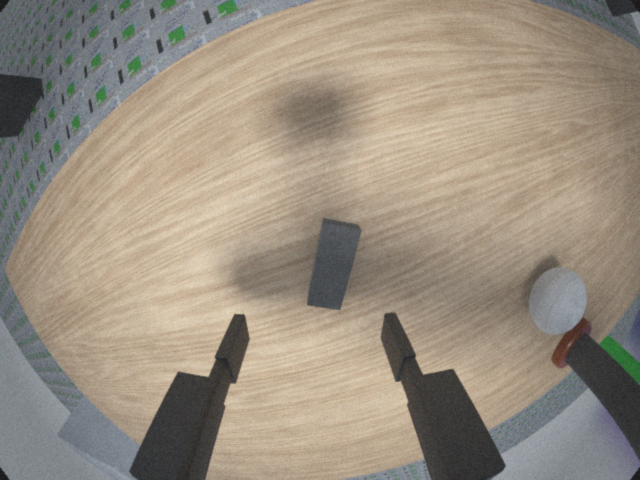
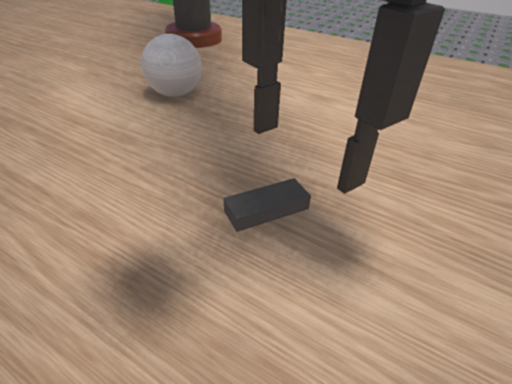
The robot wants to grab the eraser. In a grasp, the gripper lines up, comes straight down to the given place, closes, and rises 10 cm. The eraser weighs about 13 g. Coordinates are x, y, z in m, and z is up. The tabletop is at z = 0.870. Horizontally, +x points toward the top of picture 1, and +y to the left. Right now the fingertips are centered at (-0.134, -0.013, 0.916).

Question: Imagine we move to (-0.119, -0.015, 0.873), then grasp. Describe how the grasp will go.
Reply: It's held firmly, and lifts cleanly.

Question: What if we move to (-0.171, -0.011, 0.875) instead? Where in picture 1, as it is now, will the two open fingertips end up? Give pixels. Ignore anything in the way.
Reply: (265, 331) and (360, 330)

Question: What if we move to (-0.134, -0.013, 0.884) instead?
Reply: (259, 296) and (370, 295)

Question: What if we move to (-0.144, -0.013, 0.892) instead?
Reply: (258, 316) and (371, 315)

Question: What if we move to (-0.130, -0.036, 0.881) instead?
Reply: (294, 289) and (402, 287)

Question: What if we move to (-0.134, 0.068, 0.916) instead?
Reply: (133, 313) and (232, 326)

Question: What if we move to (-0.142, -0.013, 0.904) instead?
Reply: (254, 325) and (375, 324)

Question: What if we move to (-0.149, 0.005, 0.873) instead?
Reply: (241, 306) and (340, 307)
